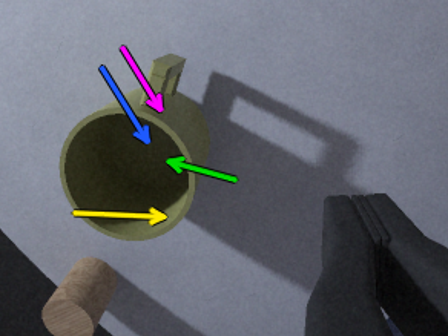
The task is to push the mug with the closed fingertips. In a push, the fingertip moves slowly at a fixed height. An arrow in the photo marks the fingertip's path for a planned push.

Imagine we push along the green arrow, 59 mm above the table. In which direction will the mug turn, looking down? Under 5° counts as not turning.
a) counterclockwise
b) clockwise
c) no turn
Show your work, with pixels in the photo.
The push goes from (235, 179) to (169, 161).
In the photo, it goes mostly left.
The center of mass is at (147, 145). Projected to the push's height, it's at (140, 153).
The push's line passes through the center of mass.
Pushing left, through the center of mass, slides it with almost no turn.
Answer: c
